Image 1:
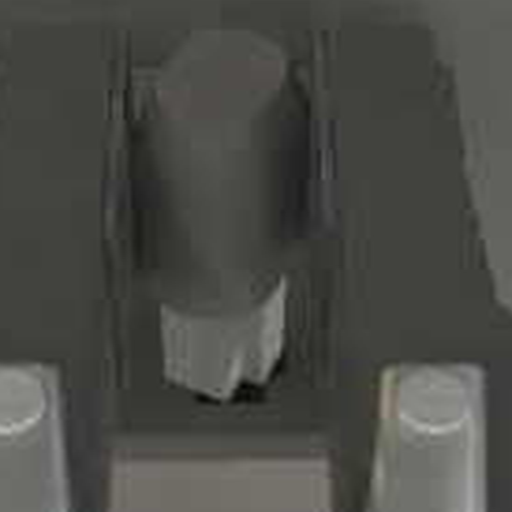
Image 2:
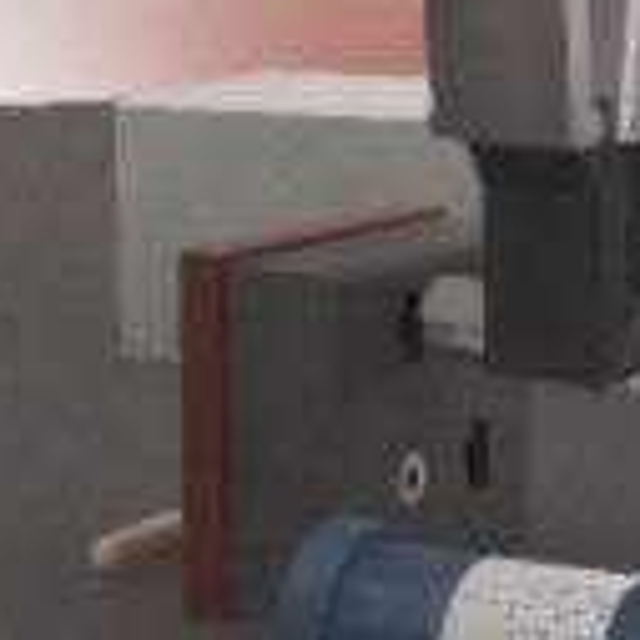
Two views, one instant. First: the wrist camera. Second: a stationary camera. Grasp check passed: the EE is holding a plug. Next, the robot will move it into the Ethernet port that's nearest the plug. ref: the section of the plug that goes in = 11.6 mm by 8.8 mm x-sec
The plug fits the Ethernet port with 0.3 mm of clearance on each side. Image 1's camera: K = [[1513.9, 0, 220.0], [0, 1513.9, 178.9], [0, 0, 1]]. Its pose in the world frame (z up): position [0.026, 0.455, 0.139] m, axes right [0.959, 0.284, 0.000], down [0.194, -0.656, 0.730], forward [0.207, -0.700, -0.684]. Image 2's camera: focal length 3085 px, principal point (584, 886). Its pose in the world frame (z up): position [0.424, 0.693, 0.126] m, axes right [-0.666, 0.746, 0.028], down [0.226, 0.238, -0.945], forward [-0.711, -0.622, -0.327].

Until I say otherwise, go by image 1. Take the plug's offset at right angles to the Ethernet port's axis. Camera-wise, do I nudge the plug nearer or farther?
farther

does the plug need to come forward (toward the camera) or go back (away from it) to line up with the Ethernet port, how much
back, 2.0 mm

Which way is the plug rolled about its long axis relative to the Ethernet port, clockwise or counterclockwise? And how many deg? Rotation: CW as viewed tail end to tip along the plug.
26° clockwise

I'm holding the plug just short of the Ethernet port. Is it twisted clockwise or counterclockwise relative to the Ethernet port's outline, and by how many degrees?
Clockwise, 26 degrees.

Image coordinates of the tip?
(221, 348)

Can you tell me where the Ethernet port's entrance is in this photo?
(229, 353)

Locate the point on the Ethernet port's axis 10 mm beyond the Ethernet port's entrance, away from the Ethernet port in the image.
(229, 292)

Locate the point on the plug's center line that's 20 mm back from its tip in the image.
(221, 213)

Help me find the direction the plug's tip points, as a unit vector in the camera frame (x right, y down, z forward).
[0.00, 0.69, 0.73]

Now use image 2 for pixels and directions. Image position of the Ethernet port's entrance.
(413, 326)

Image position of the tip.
(435, 316)

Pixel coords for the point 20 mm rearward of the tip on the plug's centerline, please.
(545, 327)

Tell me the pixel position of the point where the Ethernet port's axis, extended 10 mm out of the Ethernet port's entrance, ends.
(467, 332)

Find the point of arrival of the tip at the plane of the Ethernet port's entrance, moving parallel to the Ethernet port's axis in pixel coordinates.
(416, 314)

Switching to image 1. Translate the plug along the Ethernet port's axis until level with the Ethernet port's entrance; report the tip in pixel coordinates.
(221, 369)
